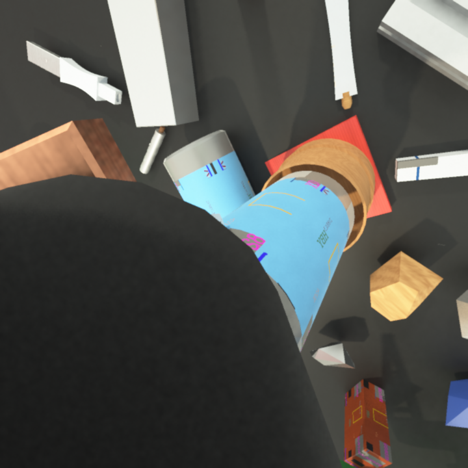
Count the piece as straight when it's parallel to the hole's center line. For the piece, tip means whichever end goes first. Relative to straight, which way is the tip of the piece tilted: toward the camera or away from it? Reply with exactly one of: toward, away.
away
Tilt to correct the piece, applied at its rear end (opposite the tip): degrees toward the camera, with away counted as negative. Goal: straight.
-2°
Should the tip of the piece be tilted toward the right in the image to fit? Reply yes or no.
no
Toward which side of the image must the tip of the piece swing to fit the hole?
Left
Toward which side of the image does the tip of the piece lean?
Right
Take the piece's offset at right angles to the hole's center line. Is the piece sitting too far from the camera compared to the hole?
No
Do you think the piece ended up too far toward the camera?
Yes
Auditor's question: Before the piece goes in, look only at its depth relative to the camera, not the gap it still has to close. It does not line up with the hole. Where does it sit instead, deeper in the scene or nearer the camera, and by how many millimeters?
Nearer the camera, 1.5 mm
